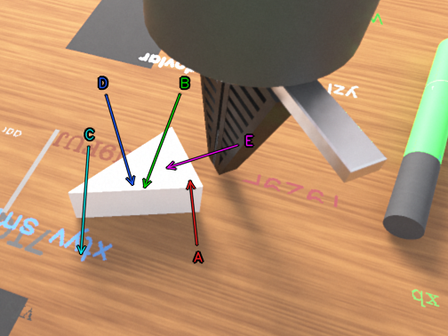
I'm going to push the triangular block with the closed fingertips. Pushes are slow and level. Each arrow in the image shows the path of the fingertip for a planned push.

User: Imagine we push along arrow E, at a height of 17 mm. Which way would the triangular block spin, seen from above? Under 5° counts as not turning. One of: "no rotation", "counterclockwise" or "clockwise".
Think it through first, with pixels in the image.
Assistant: The push goes from (237, 145) to (167, 167).
In the image, it goes mostly left.
The center of mass is at (149, 180). Projected to the push's height, it's at (149, 173).
The push's line passes through the center of mass.
Pushing left, through the center of mass, slides it with almost no turn.
Answer: no rotation
